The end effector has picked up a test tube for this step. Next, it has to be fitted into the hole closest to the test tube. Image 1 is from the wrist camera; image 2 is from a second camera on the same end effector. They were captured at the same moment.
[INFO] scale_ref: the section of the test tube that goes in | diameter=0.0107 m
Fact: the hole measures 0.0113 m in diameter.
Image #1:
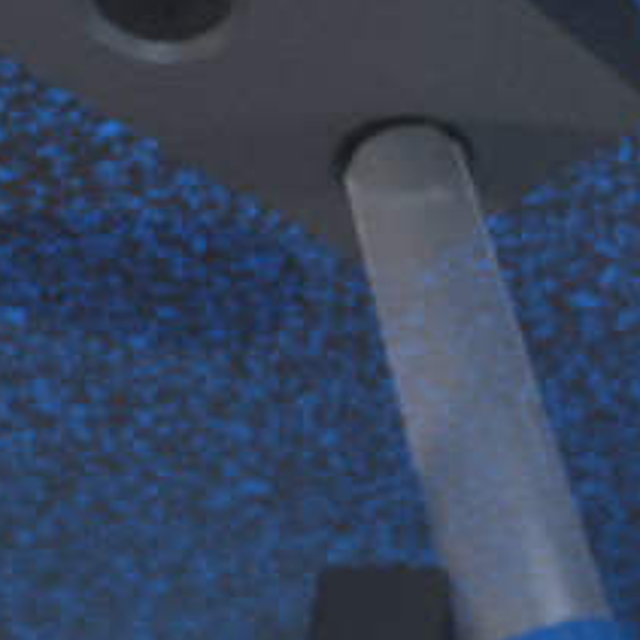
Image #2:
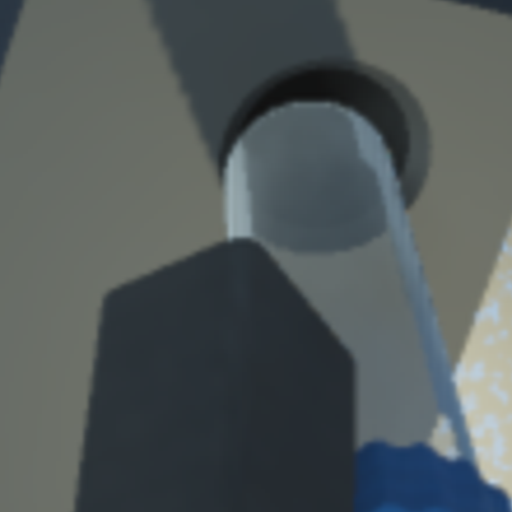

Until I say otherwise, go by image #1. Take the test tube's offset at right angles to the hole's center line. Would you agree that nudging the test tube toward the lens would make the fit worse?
Yes
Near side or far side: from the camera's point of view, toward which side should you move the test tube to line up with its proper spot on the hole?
Far side
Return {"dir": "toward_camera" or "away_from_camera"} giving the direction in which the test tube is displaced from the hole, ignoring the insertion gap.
{"dir": "toward_camera"}
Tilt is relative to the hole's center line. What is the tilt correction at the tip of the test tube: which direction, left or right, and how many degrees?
Right, 9.4°
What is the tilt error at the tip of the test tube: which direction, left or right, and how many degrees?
Left, 9.4°
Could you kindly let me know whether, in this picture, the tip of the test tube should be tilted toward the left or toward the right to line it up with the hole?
The tip should be tilted toward the right.
